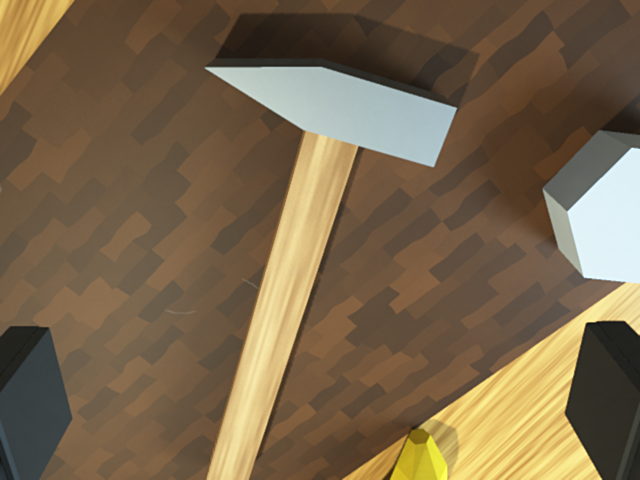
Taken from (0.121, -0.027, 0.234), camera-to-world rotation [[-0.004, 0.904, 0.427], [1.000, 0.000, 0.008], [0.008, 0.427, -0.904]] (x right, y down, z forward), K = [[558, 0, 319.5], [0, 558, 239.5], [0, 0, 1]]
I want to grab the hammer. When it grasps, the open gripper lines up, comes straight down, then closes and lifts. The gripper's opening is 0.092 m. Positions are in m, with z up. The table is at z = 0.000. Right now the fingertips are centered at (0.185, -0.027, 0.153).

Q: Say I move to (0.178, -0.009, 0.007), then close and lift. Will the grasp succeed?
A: Yes
